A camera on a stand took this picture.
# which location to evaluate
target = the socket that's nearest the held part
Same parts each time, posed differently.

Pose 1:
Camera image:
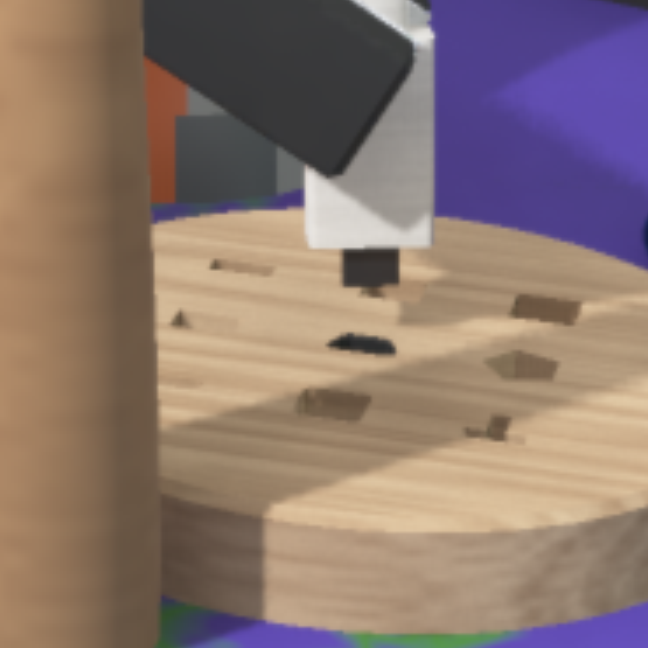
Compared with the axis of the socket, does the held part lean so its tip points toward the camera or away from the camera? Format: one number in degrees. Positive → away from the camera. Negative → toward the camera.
-5
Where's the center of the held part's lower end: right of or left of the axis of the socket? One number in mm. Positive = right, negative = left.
+0.2
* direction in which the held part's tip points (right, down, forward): [-0.02, 0.88, 0.47]

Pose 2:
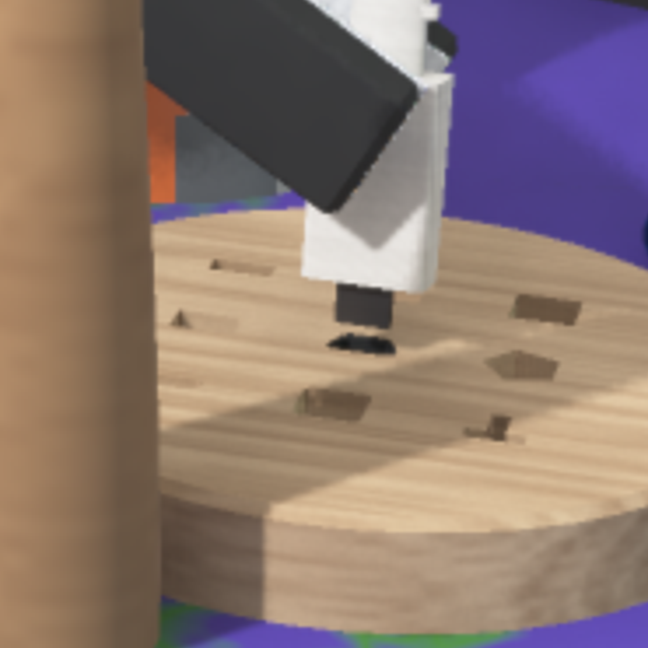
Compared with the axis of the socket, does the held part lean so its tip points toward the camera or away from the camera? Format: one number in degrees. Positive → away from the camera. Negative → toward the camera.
-9
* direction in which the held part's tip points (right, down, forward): [-0.10, 0.91, 0.40]

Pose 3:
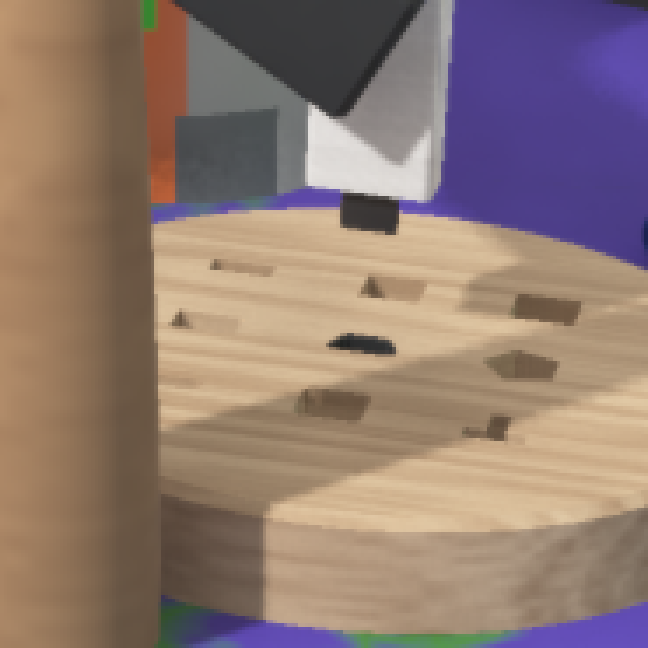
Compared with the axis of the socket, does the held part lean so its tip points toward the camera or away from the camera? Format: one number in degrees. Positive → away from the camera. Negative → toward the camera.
0
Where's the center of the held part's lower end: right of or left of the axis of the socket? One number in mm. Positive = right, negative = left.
0.0
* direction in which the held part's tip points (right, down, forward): [-0.09, 0.84, 0.54]

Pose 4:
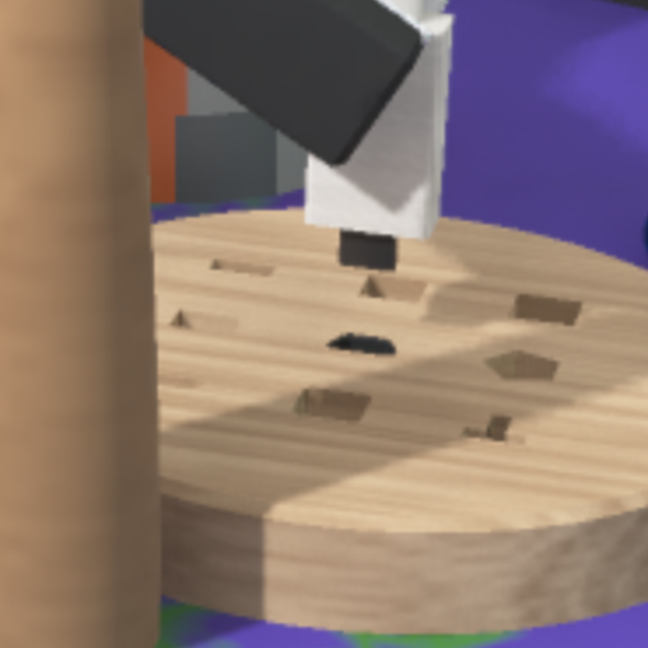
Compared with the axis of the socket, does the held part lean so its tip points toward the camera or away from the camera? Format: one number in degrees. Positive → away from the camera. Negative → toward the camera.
0
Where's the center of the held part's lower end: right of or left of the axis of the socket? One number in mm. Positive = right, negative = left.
+0.1
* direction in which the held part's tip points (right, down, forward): [-0.09, 0.84, 0.54]

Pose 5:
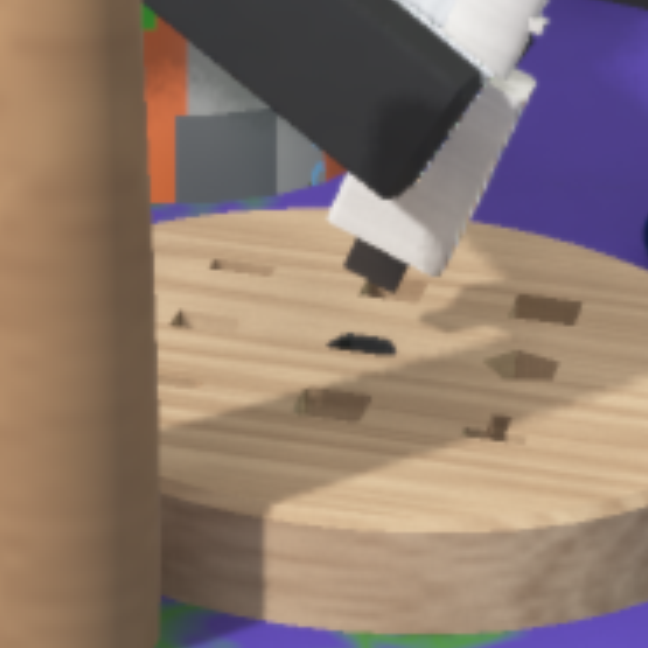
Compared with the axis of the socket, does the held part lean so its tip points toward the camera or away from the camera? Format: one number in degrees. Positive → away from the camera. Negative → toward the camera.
+5
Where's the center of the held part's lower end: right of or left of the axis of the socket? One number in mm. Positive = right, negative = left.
+0.5
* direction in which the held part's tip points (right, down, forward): [-0.42, 0.72, 0.56]

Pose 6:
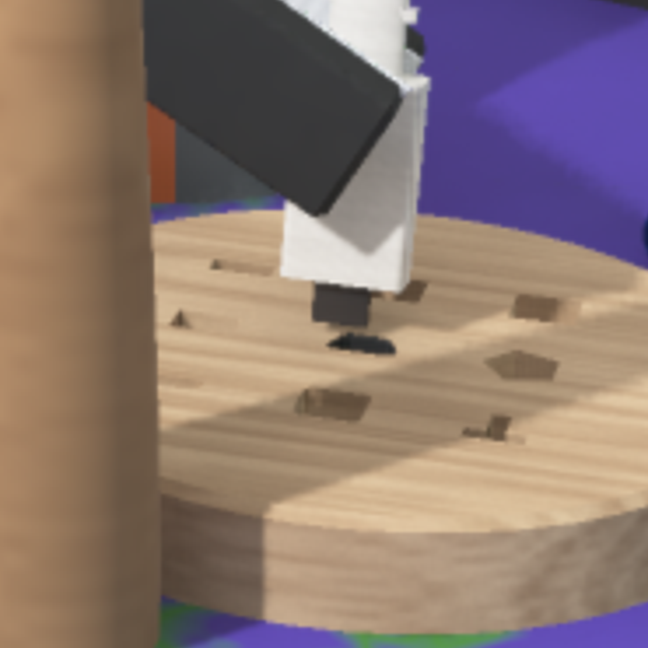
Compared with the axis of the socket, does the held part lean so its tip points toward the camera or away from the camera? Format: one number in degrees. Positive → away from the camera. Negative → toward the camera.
-9
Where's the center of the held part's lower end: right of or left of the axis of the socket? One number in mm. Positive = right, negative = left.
-2.9
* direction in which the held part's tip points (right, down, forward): [-0.11, 0.91, 0.40]

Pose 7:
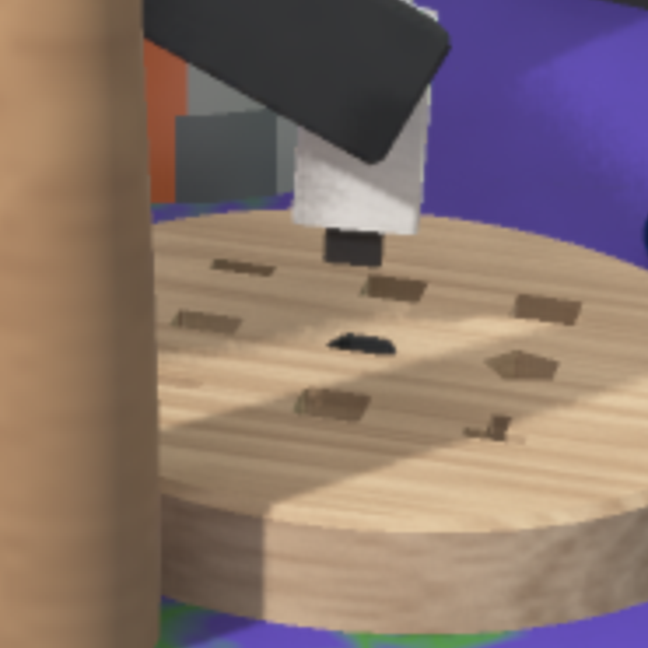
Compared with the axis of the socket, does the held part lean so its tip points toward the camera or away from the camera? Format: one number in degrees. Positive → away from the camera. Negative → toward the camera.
+1
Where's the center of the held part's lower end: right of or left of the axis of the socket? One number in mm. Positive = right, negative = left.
-2.0
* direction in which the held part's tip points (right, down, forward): [-0.11, 0.82, 0.56]
